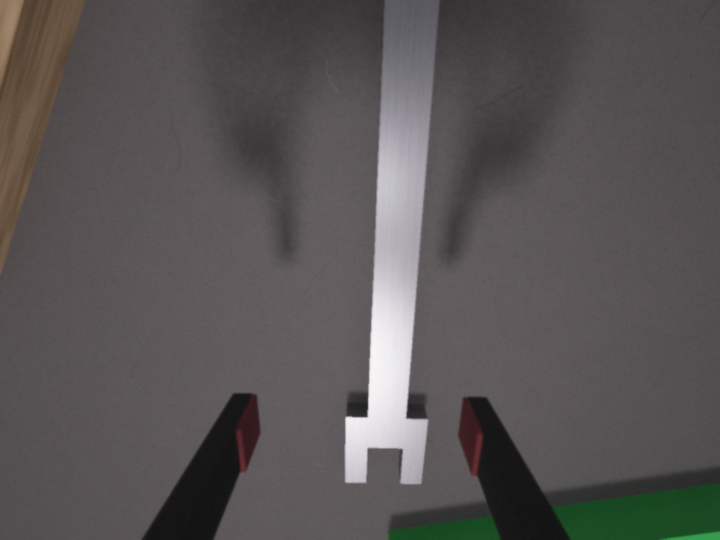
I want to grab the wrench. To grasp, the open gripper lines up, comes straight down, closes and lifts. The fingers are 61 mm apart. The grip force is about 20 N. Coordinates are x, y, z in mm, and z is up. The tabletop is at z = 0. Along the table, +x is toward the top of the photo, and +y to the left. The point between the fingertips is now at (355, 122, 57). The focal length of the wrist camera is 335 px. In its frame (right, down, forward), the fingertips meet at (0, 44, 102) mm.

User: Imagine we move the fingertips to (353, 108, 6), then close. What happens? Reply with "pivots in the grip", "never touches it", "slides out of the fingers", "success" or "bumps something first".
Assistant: success
